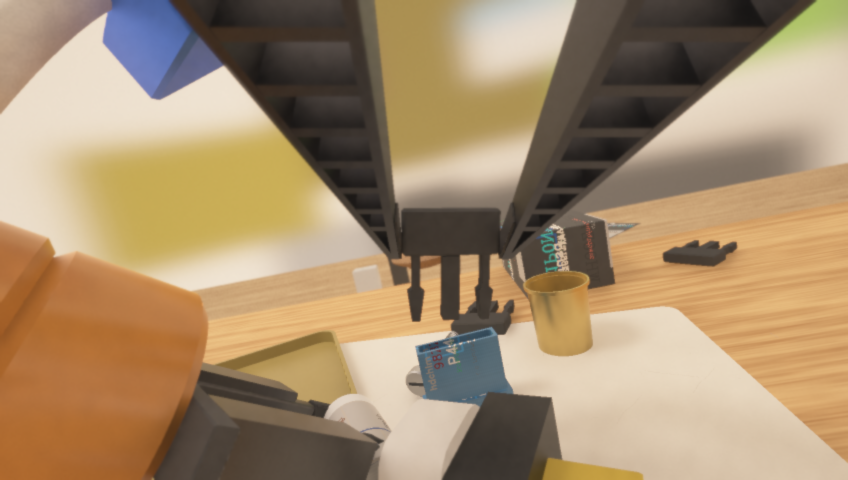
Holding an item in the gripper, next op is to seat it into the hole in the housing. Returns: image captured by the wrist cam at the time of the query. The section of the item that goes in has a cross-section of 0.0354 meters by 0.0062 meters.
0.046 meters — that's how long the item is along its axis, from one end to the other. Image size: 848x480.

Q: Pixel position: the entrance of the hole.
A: (455, 340)

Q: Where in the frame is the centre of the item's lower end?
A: (449, 318)

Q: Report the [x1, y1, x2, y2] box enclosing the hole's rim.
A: [417, 328, 494, 353]

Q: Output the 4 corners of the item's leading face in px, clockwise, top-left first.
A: (410, 316), (485, 314), (489, 319), (412, 322)

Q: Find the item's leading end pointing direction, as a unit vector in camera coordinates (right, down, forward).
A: [0.00, 0.99, 0.15]

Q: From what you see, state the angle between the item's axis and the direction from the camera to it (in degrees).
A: 70 degrees

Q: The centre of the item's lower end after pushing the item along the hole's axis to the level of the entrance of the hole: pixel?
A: (459, 366)

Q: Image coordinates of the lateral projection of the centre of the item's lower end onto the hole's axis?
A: (446, 298)

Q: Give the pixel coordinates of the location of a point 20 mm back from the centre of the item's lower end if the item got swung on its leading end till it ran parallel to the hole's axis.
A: (440, 272)

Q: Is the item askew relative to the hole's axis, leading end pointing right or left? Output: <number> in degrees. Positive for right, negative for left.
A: -12

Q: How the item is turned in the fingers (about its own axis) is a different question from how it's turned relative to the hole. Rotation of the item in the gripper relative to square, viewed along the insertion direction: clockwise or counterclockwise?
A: Counterclockwise

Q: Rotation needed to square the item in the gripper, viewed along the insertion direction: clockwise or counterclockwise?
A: Clockwise

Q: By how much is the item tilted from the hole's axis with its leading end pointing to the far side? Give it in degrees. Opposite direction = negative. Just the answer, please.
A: -1

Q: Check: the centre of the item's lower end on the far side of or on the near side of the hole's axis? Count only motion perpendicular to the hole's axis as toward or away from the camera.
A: Near side

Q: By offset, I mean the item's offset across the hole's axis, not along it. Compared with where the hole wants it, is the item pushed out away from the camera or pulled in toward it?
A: Pulled in
